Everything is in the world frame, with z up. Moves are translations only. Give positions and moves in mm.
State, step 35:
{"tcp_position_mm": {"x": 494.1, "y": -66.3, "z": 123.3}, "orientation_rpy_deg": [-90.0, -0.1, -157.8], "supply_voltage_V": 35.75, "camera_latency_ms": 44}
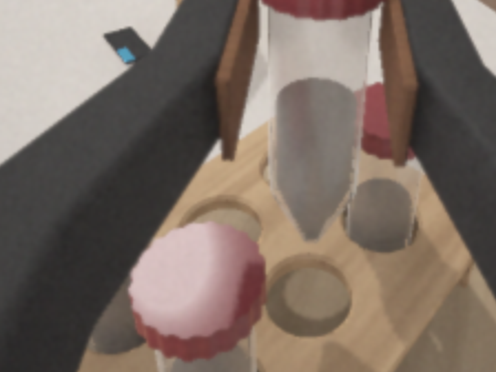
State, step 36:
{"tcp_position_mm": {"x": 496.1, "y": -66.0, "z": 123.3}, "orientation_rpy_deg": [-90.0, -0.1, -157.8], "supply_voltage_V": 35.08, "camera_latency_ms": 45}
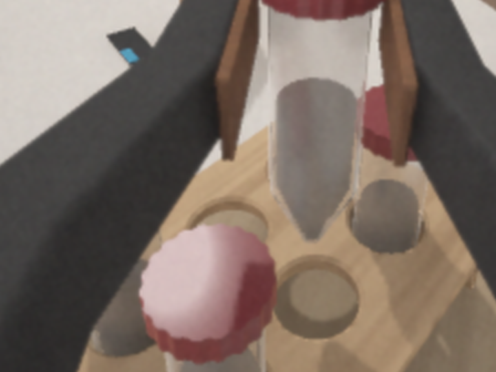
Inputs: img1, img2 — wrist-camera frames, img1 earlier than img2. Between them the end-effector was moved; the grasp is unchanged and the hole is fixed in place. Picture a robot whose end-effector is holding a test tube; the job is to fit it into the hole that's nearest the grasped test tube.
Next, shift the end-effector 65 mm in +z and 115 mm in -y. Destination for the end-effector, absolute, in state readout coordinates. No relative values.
{"x": 496.1, "y": -181.0, "z": 188.3}
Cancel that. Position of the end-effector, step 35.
{"x": 494.1, "y": -66.3, "z": 123.3}
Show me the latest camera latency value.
45 ms
